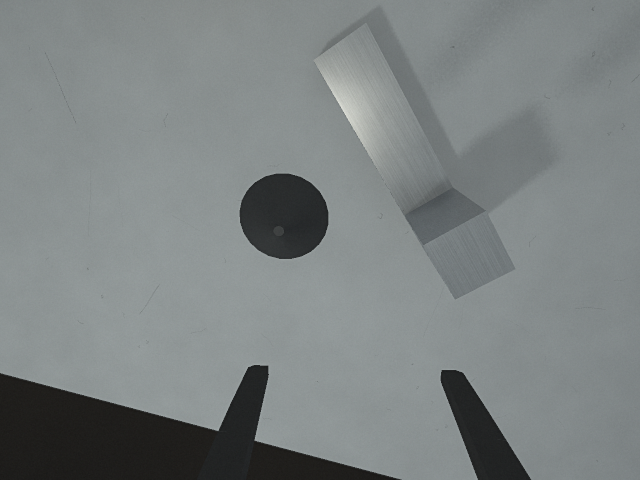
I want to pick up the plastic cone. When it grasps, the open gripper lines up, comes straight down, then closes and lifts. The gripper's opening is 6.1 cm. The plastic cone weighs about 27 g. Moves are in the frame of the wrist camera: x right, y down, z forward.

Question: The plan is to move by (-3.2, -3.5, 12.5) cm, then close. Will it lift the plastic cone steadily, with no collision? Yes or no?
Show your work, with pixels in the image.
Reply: Open fingertips: (247, 256) and (335, 258)
Their height above the table: 0.8 cm
Way in: clear.
Between the pads: nothing. They close 0.1 cm to the side of it.
Answer: No

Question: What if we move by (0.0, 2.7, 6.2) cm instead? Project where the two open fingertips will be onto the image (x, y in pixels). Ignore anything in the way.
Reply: (284, 380) and (402, 383)

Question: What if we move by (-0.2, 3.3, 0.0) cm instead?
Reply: (261, 462) and (434, 467)
